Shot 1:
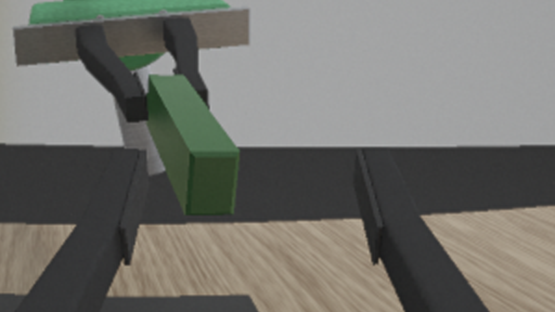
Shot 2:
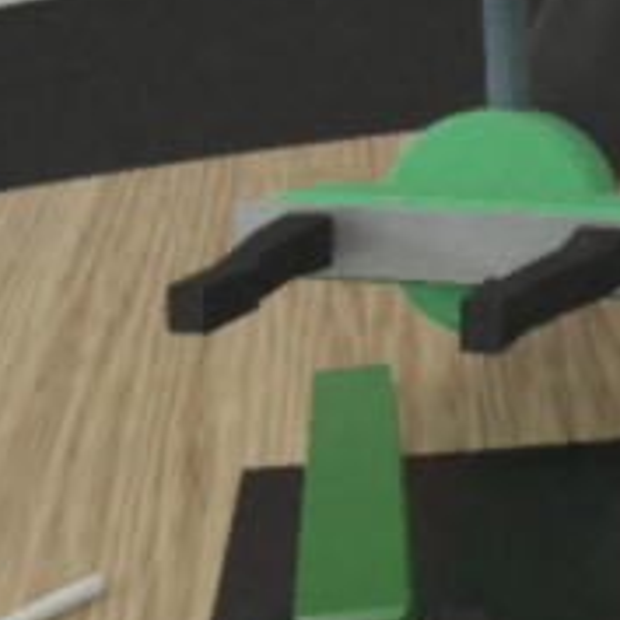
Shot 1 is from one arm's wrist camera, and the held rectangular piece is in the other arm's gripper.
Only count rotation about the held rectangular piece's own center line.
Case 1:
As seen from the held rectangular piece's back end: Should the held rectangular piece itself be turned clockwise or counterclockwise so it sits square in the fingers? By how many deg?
clockwise, 7 degrees
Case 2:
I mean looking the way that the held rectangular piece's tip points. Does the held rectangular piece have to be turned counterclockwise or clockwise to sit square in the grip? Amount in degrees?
clockwise, 7 degrees
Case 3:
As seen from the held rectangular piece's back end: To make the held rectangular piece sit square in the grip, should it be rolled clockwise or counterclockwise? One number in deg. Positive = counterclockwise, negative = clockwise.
-7
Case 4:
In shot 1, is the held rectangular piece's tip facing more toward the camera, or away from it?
toward
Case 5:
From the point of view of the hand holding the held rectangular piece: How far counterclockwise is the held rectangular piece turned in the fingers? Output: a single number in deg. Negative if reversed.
+7
